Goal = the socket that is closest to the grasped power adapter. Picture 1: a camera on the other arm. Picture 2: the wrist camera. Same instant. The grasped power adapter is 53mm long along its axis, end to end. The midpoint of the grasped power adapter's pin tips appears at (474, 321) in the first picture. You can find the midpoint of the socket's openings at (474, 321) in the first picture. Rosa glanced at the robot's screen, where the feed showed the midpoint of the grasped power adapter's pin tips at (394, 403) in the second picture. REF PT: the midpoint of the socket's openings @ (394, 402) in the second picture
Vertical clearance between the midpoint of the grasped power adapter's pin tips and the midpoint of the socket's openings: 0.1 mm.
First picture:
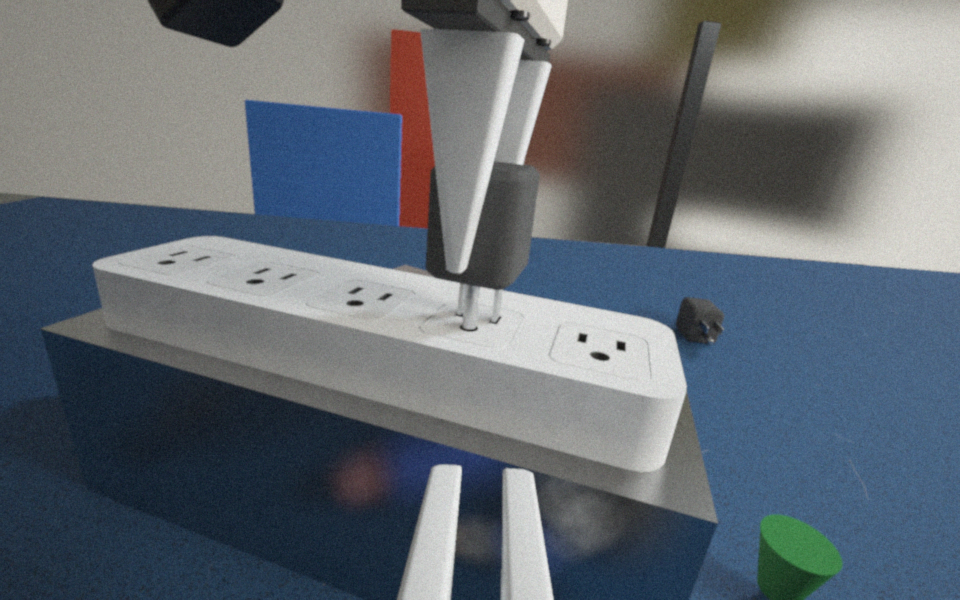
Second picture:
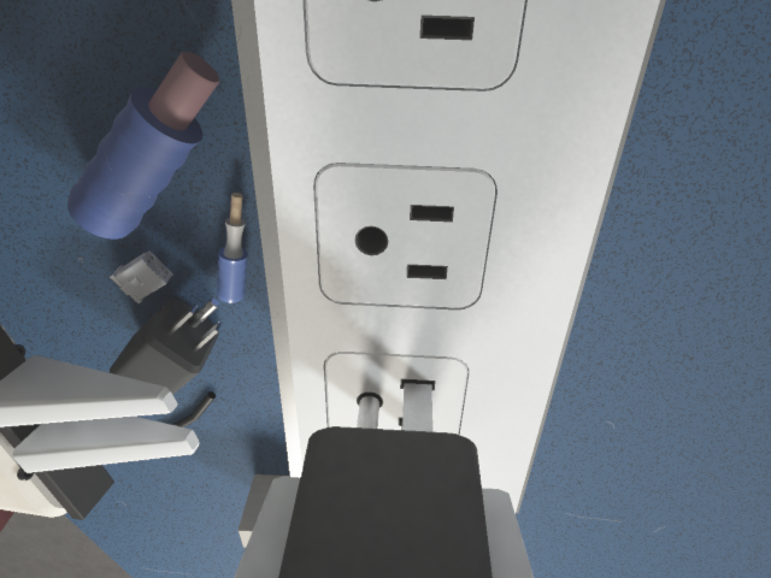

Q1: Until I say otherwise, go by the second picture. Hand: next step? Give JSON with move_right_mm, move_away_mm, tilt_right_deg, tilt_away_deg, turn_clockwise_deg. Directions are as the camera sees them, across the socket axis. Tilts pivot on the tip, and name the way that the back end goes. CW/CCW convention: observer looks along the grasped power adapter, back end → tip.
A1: {"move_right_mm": 0.0, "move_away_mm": 0.0, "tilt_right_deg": 0, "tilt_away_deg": 0, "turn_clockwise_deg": 0}
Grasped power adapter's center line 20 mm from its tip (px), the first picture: (479, 266)
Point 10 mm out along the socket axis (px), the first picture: (476, 294)
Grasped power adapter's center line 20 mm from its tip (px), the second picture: (390, 475)
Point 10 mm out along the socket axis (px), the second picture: (392, 436)
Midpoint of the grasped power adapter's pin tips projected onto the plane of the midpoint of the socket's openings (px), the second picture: (394, 402)
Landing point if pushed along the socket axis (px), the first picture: (474, 321)
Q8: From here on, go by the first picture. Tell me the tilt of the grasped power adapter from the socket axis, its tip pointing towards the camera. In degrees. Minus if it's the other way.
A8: 0
